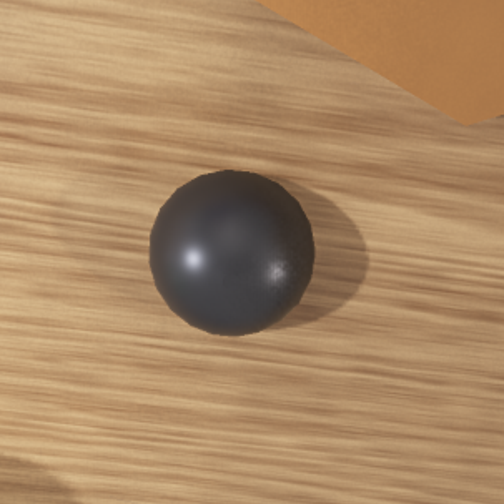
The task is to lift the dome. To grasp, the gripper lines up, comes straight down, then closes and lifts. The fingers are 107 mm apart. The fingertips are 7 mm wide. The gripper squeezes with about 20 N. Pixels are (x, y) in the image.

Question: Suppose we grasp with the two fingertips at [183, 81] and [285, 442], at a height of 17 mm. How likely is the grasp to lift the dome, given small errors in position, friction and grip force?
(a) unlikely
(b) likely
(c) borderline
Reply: a
